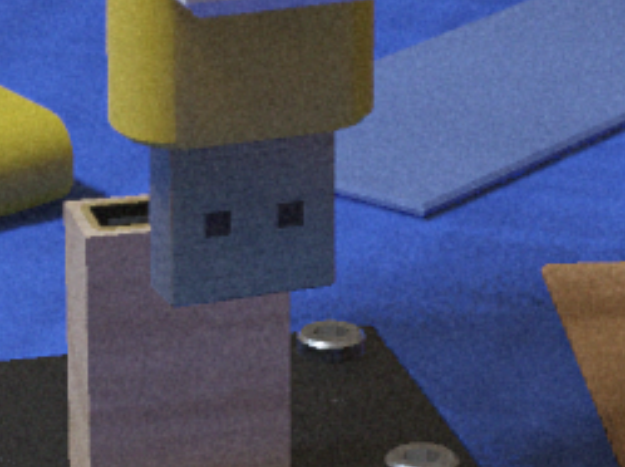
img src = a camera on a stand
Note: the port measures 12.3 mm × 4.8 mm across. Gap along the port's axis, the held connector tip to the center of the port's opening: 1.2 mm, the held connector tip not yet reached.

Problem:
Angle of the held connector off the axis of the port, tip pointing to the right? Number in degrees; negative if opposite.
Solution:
0
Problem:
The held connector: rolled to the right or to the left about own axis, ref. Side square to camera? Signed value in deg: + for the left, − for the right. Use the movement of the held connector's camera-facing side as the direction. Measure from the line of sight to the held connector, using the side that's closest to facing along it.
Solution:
-20
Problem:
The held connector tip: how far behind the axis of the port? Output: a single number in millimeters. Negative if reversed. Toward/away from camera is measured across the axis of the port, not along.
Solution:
-18.8
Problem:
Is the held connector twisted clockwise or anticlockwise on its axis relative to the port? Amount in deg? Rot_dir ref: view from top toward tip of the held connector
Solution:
7° anticlockwise
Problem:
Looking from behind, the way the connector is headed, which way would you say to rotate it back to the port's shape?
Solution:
Clockwise.
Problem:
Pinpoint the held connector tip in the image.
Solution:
x=242, y=286
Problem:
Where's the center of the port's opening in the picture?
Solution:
x=176, y=210
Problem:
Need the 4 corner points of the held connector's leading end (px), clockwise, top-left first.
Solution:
x=149, y=287, x=312, y=264, x=336, y=286, x=171, y=309
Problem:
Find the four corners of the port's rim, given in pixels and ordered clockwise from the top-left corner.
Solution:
x=87, y=206, x=250, y=192, x=266, y=213, x=100, y=228
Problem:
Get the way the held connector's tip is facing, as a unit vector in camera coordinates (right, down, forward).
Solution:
[0.00, 0.94, 0.34]
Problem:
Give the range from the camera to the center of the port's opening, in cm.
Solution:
27.6 cm
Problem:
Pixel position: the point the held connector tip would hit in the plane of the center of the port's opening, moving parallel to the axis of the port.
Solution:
x=242, y=303
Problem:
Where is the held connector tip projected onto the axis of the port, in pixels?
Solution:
x=176, y=194
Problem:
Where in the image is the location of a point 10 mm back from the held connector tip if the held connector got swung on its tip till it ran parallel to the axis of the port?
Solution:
x=242, y=149
